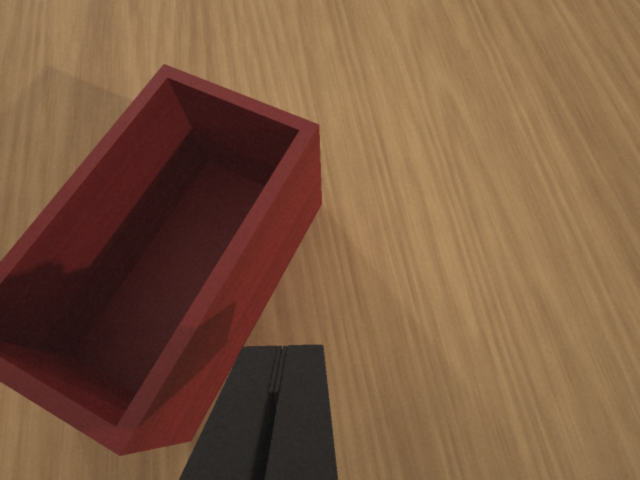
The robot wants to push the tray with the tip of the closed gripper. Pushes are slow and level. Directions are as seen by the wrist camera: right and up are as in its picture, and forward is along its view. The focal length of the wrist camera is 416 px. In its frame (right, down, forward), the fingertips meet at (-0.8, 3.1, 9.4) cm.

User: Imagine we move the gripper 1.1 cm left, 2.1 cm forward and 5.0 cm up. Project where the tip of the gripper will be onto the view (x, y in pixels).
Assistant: (250, 169)

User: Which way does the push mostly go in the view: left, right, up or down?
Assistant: up

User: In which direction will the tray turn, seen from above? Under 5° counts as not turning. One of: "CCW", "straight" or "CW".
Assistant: CCW

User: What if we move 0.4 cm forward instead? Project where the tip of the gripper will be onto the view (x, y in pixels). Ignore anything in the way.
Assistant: (285, 370)

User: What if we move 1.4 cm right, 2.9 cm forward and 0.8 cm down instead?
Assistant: (339, 370)

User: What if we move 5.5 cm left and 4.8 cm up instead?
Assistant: (42, 165)

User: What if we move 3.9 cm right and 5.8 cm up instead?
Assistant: (456, 121)

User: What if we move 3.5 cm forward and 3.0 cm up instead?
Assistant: (293, 243)
